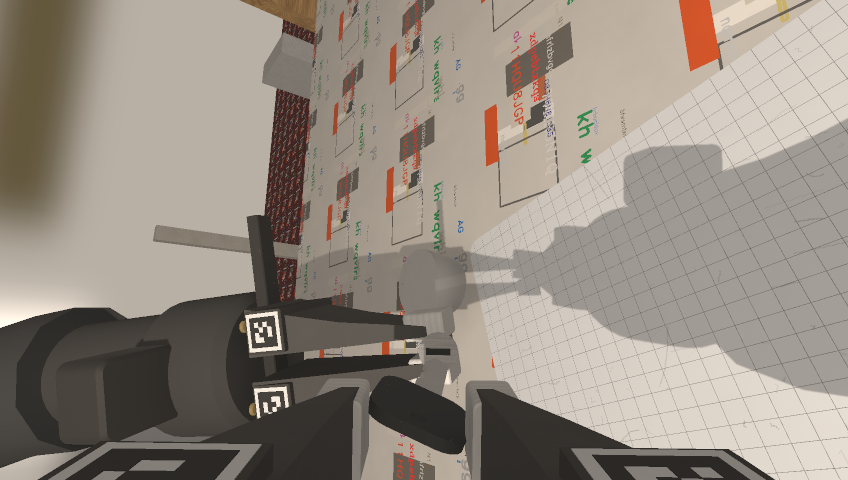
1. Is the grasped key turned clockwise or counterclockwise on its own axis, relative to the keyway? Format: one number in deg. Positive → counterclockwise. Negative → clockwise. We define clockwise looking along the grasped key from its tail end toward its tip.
-22
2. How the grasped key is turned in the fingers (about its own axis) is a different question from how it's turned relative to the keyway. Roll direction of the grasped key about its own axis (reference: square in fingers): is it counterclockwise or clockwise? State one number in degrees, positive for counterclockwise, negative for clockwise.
-22
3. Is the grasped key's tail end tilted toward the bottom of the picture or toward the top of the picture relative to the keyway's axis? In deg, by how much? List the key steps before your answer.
Tip at (436, 362)
50 mm back along its center line: (417, 417)
If it were straight, that would be at (437, 416)
The difference has a component of 0.7 px toward the bottom of the picture
At about 4.17 px/mm, that's 0.7 / 4.17 = 0.2 mm
Its tail end leans asin(0.2 / 50) = 0° that way
Final answer: 0°
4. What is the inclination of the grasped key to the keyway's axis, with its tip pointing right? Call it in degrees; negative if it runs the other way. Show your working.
Tip at (436, 362)
50 mm back along its center line: (417, 417)
If it were straight, that would be at (437, 416)
The difference has a component of 19.2 px left
At about 4.15 px/mm, that's 19.2 / 4.15 = 4.6 mm
Its tail end leans asin(4.6 / 50) = 5° that way, so its tip points right
Final answer: 5
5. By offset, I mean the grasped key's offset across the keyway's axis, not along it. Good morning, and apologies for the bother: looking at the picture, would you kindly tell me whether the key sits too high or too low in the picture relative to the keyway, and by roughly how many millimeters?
Too low, by 1.9 mm
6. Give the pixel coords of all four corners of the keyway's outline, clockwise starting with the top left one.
(426, 348), (450, 348), (450, 355), (426, 354)
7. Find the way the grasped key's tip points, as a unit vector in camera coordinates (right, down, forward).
[0.12, 0.01, 0.99]
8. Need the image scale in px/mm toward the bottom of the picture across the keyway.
2.7
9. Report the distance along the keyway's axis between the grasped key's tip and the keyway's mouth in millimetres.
Hard to tell when looking along the axis: about 0 to 15 mm. A look from the side would settle it.
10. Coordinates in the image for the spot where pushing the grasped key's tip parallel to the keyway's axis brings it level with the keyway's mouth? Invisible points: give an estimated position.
(436, 356)
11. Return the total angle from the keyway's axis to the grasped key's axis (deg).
5°
